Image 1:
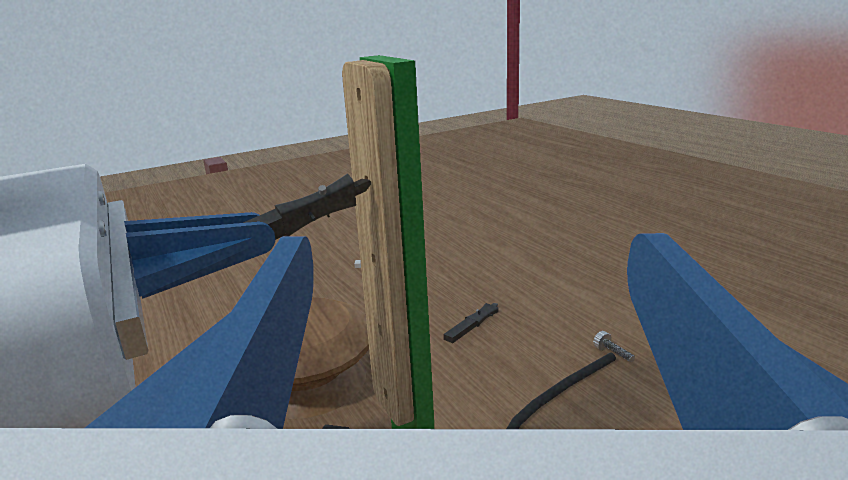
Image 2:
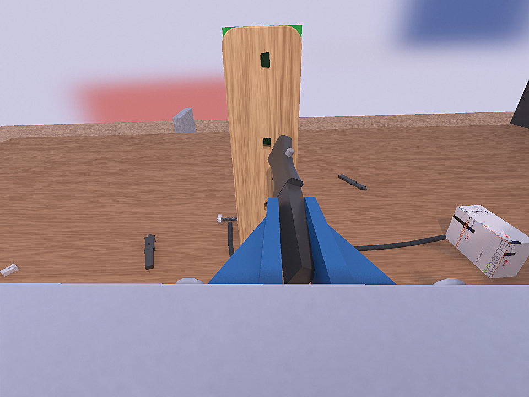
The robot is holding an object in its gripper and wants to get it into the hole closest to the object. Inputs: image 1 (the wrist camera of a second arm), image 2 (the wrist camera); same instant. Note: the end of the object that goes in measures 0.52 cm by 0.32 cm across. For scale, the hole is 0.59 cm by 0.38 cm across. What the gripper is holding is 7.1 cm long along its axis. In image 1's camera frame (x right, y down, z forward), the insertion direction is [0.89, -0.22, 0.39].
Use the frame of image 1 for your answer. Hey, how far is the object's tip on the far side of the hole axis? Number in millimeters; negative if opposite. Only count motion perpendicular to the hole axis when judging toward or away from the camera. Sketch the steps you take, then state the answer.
Image 1: leading end at [370, 181], hole at [366, 182]
Image 2: leading end at [277, 140], hole at [266, 143]
Let g be the gap along the axis, d the offset away from image 1's camera, and s the offset downward in image 1
s ≈ 0.0 mm
In image 1 it looks -1.3 mm out along the axis: 0.94 g + 0.34 d = -1.3
In image 2 it looks 4.9 mm across the axis (right is positive): -0.93 d + 0.38 s = 4.9
Solving: g = 0.5 mm, d = -5.3 mm
=> -5.3

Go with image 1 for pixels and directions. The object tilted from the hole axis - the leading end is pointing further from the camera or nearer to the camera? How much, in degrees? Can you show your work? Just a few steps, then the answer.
Leading end at [370, 181]
30 mm back along its center line: [300, 212]
If it were straight, that would be at [295, 196]
The difference has a component of 0.1 px nearer to the camera
At about 0.63 px/mm, that's 0.1 / 0.63 = 0.2 mm
Its tail end leans asin(0.2 / 30) = 0° that way
=> 0 degrees

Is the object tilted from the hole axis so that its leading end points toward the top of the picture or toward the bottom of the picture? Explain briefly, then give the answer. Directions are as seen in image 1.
Leading end at [370, 181]
30 mm back along its center line: [300, 212]
If it were straight, that would be at [295, 196]
The difference has a component of 17.1 px toward the bottom of the picture
At about 2.71 px/mm, that's 17.1 / 2.71 = 6.3 mm
Its tail end leans asin(6.3 / 30) = 12° that way, so its leading end points toward the top of the picture
=> up

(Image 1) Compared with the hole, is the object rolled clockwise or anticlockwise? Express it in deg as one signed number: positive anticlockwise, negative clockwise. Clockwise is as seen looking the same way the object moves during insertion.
-26
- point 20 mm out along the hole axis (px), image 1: [318, 191]
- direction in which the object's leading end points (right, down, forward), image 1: [0.83, -0.42, 0.37]
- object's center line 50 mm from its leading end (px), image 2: [291, 219]
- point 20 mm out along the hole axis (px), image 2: [265, 159]
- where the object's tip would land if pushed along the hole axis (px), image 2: [277, 140]
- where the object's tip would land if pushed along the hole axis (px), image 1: [371, 181]

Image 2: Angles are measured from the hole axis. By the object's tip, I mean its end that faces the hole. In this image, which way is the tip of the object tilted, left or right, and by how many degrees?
Left, 4 degrees

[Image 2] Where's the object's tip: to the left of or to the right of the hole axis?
right
